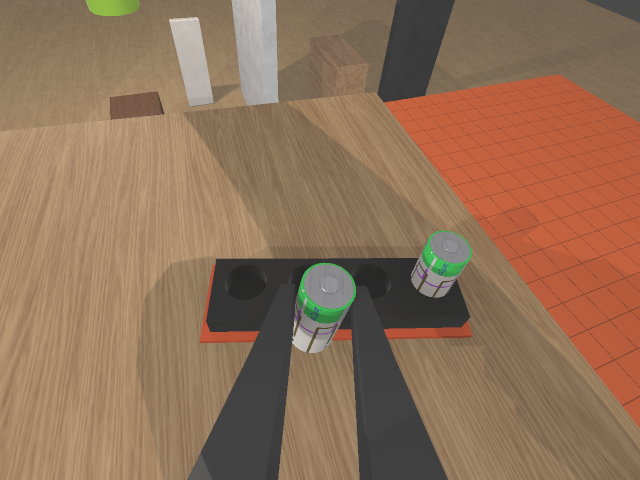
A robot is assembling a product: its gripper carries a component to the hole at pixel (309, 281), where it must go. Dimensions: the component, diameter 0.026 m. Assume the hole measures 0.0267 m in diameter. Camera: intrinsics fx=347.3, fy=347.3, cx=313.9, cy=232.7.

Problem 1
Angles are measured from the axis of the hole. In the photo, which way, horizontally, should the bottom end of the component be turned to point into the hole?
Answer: Right

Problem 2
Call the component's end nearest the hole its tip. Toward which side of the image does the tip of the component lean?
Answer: Left

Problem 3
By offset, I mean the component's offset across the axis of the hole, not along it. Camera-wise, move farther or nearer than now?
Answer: Farther

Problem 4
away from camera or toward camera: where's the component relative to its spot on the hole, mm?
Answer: toward camera, 37.5 mm

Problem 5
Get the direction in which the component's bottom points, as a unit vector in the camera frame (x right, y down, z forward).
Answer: [-0.18, 0.63, 0.75]

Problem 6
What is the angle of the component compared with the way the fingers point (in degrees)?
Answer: 73°

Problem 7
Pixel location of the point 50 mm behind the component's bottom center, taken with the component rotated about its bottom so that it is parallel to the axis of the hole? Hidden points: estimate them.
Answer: (315, 284)

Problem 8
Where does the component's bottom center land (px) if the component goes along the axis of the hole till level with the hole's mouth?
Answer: (309, 336)
